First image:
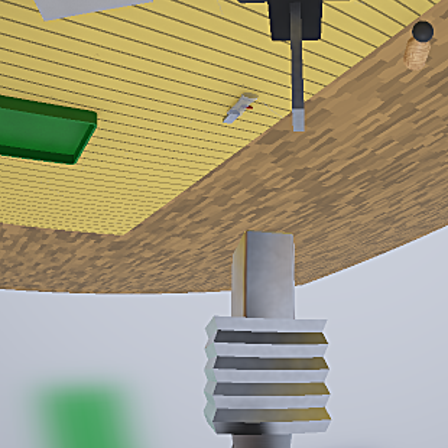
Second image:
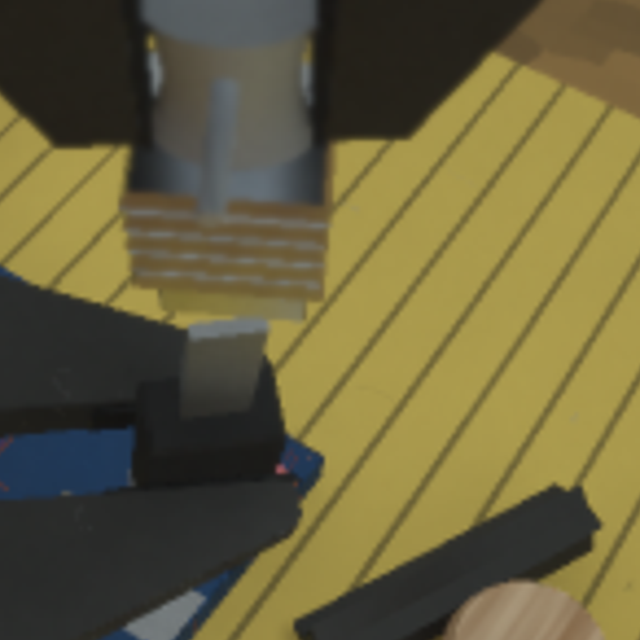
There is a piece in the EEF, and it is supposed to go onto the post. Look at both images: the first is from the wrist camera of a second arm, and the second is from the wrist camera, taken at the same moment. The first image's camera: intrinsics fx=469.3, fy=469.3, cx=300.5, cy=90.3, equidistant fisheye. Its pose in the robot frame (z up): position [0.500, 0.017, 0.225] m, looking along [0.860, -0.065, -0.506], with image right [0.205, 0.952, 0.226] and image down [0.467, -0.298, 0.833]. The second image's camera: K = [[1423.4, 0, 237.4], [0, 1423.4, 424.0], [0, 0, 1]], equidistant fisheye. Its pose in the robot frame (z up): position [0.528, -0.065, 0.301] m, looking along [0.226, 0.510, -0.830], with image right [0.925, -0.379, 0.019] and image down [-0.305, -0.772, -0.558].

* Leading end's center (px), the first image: (260, 244)
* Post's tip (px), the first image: (298, 121)
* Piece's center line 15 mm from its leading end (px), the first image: (260, 360)
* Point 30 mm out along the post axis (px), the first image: (304, 334)
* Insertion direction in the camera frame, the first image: [-0.03, -0.88, 0.48]
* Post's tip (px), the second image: (228, 327)
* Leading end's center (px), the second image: (236, 286)
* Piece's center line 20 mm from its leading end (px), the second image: (232, 153)
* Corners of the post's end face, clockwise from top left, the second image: (187, 324), (266, 314), (270, 330), (190, 339)
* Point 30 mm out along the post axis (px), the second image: (264, 149)
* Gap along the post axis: 18.2 mm
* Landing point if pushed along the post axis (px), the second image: (217, 379)
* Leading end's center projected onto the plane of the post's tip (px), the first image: (261, 116)
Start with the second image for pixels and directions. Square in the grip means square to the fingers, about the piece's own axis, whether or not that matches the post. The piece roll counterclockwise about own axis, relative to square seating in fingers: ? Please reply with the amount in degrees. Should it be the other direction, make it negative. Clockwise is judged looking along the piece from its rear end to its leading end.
-7
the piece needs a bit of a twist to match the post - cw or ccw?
ccw
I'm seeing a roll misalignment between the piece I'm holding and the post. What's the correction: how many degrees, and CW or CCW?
16° CCW
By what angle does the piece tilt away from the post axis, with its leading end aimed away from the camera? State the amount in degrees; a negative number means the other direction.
2
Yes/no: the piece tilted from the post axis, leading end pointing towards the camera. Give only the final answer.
No
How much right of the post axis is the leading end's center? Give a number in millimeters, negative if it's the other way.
-0.1
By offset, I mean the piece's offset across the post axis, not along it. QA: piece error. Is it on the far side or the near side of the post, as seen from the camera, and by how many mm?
Near side, 5.6 mm
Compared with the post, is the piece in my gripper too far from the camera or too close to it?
It's too close to the camera.
